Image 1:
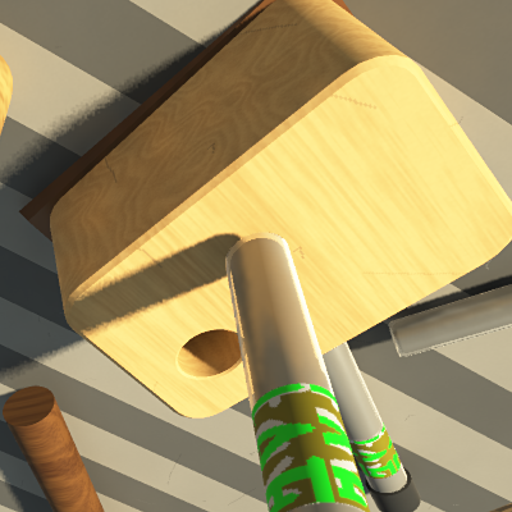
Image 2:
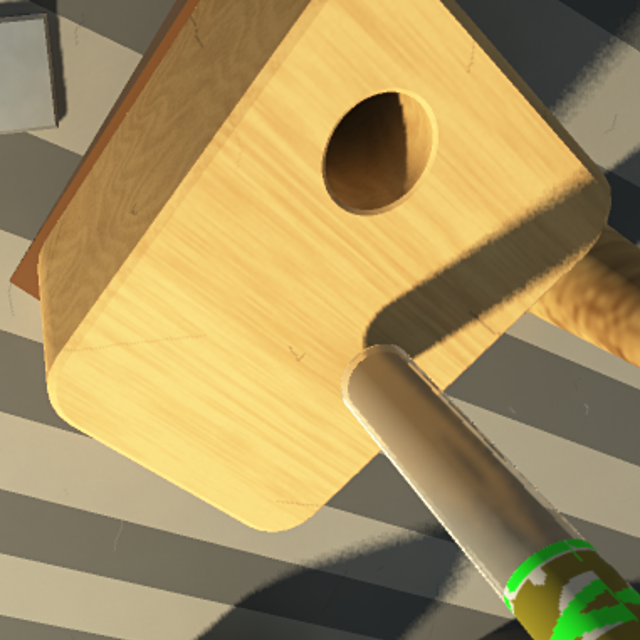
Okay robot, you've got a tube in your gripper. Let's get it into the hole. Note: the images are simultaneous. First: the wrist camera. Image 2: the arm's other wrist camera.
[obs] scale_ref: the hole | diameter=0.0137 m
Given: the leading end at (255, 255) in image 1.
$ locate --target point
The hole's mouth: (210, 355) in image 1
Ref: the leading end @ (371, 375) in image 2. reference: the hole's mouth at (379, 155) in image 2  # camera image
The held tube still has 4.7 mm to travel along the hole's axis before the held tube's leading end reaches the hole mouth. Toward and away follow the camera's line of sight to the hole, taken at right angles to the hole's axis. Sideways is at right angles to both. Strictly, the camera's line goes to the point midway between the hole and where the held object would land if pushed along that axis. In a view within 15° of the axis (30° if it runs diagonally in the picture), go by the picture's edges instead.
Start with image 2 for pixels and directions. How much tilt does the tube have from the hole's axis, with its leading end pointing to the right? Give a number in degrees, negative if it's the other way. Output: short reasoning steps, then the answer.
Leading end at (371, 375)
50 mm back along its center line: (575, 607)
If it were straight, that would be at (508, 617)
The difference has a component of 60.2 px to the right
At about 10.06 px/mm, that's 60.2 / 10.06 = 6.0 mm
Its back end leans asin(6.0 / 50) = 7° that way, so its leading end points to the left
Answer: -7
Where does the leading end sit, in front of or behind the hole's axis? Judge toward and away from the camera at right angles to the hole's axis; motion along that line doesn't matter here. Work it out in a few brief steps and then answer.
Image 2: leading end at (371, 375), hole at (379, 155)
Image 1: leading end at (255, 255), hole at (210, 355)
Let g be the gap along the axis, d the offset away from image 2's camera, and s the offset to the right in image 2
s ≈ -15.8 mm
In image 2 it looks 20.8 mm out along the axis: 0.45 g + 0.89 d + 0.12 s = 20.8
In image 1 it looks -15.2 mm out along the axis: 0.67 g - 0.73 d + 0.08 s = -15.2
Solving: g = 4.5 mm, d = 23.2 mm
Answer: behind
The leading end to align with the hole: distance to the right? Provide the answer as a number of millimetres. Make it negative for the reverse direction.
+15.8
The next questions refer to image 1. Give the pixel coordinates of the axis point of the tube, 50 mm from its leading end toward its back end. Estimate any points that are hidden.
(298, 434)
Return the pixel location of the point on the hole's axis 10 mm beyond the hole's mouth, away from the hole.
(221, 384)
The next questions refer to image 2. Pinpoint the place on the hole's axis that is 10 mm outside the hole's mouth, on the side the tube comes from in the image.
(405, 184)
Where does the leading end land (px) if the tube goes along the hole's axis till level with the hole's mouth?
(362, 358)
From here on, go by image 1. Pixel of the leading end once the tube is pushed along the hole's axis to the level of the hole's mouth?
(249, 242)
